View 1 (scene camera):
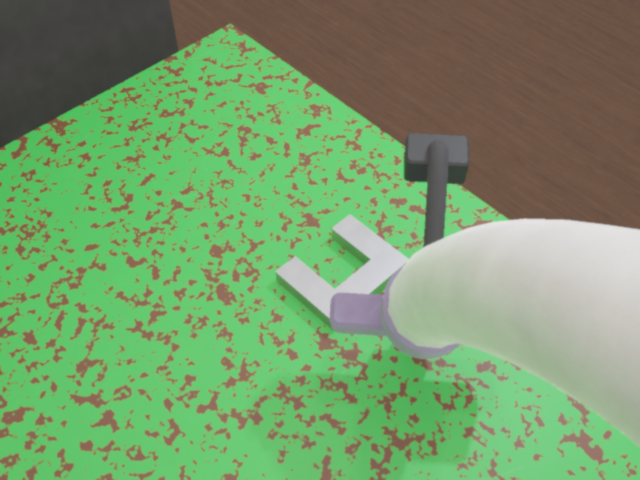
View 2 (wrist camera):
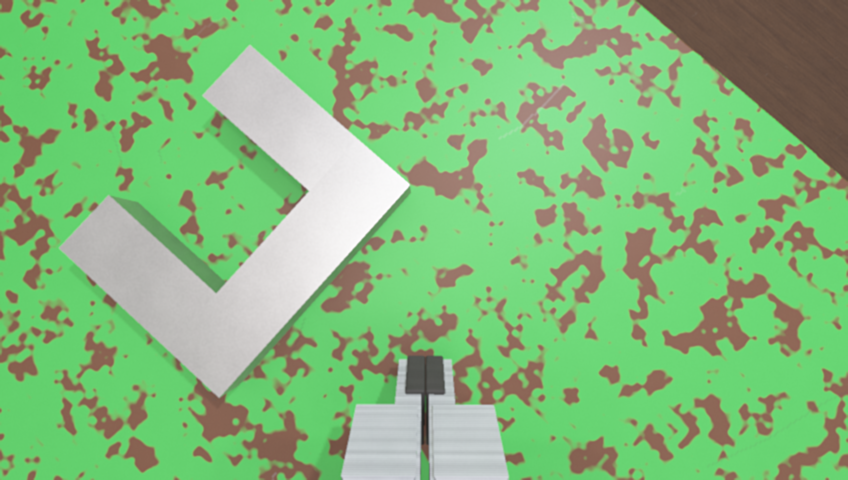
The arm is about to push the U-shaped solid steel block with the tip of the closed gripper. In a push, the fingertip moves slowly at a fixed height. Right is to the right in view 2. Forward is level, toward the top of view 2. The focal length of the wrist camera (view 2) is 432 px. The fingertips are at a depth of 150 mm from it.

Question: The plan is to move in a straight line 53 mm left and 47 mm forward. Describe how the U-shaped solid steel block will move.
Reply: It slides along with almost no turn.

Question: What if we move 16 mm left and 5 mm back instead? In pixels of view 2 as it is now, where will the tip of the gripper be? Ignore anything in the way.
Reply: (378, 394)
